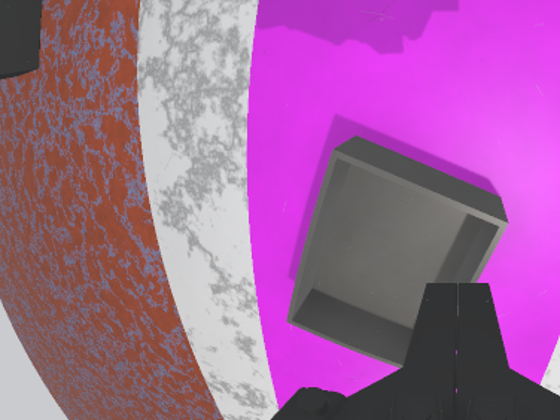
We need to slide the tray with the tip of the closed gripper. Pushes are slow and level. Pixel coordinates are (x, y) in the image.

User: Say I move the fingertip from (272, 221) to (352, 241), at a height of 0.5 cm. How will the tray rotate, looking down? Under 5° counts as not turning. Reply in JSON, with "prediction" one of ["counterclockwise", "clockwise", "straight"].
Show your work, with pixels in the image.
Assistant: In the image, it goes mostly right.
The center of mass is at (390, 258). Projected to the push's height, it's at (393, 250).
The push's line passes through the center of mass.
Pushing right, through the center of mass, slides it with almost no turn.
Answer: {"prediction": "straight"}
